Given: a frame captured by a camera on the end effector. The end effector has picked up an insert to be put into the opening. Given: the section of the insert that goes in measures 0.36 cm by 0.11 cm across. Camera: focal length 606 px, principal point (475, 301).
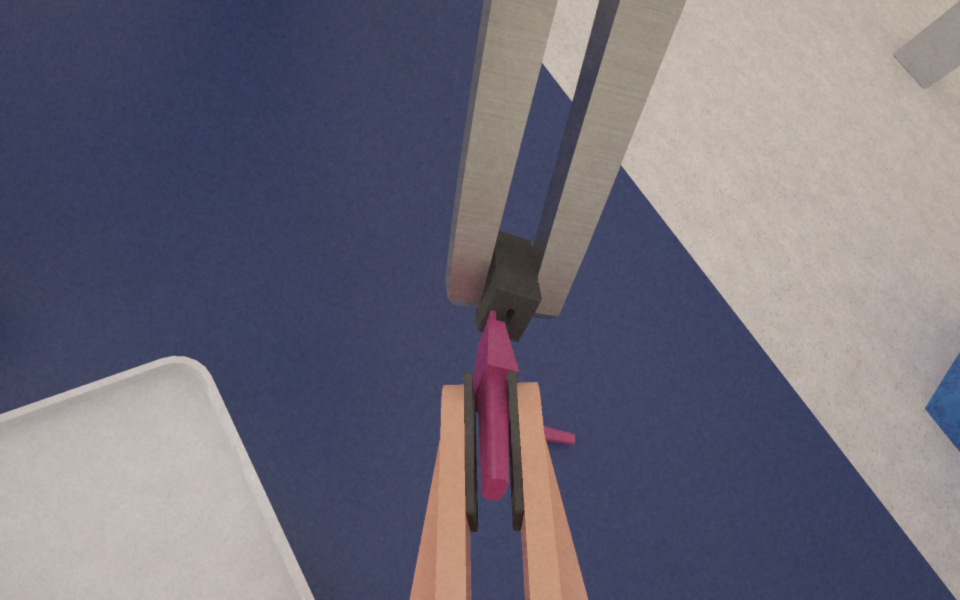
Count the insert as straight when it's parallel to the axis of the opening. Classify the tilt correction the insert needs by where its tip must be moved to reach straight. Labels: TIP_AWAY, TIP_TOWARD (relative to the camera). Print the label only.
TIP_TOWARD
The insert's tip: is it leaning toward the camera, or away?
away
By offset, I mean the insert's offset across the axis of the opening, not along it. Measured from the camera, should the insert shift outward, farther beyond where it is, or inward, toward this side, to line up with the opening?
Outward
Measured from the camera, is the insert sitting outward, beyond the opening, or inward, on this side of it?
Inward
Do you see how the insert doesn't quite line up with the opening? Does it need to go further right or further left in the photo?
It needs to go further right.
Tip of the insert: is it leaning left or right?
Right.
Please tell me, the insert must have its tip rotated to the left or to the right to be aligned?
To the left.
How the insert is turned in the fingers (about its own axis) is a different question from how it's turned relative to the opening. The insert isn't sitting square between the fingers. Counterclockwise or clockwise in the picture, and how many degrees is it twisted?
Clockwise, 20°
